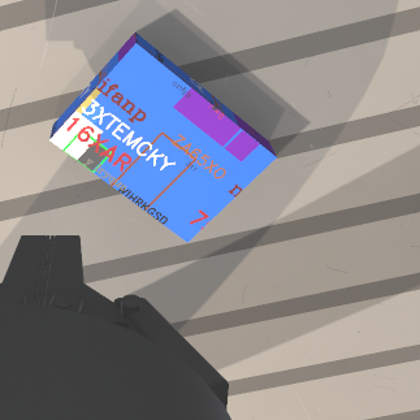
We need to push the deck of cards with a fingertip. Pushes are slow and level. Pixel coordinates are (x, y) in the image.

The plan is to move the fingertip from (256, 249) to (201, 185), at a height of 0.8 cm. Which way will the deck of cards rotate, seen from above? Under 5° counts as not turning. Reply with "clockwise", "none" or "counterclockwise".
none
